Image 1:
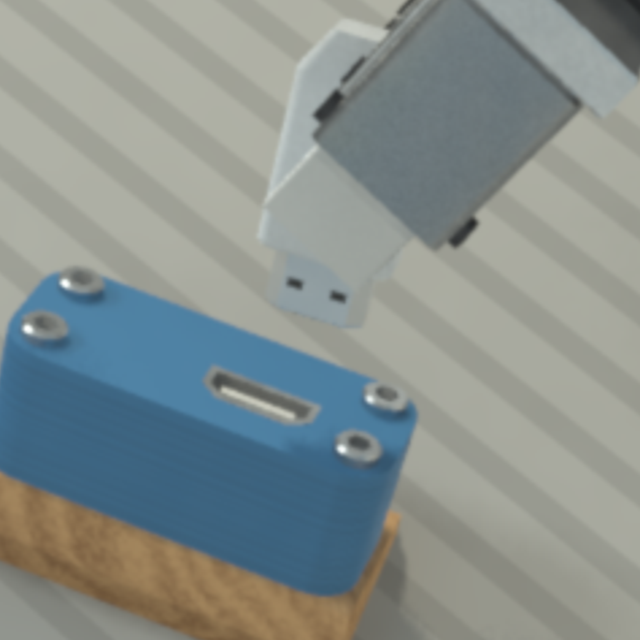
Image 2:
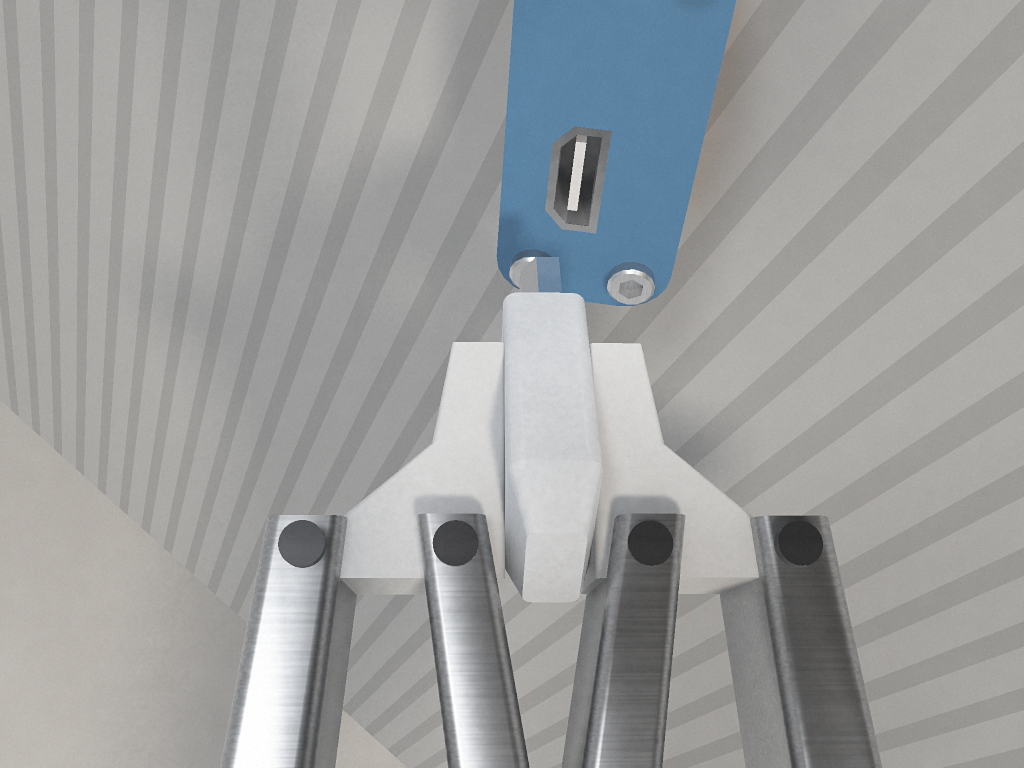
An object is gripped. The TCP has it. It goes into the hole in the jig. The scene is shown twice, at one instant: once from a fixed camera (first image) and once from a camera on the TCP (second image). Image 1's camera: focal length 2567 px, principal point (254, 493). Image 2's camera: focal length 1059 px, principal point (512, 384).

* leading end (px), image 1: (313, 312)
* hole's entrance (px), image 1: (259, 398)
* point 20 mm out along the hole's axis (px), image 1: (290, 282)
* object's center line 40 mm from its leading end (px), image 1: (381, 36)
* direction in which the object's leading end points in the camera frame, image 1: [-0.21, 0.86, 0.47]
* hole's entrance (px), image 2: (576, 181)
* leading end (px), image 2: (536, 299)
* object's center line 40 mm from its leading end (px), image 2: (553, 568)
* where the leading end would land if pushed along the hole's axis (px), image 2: (550, 206)
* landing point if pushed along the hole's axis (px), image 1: (283, 420)
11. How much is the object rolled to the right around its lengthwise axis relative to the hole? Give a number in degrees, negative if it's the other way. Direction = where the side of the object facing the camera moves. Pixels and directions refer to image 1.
2
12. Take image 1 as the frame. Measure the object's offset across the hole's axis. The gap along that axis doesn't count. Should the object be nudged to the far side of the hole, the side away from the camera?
Yes
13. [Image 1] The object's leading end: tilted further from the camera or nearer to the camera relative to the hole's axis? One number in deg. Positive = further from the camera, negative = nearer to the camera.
-8
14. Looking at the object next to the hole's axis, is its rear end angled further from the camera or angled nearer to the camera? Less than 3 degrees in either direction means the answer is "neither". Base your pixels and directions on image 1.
further
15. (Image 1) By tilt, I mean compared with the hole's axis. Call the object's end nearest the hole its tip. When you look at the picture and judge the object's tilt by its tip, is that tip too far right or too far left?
The tip is too far right.
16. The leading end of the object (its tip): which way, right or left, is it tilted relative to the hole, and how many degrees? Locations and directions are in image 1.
Right, 2°
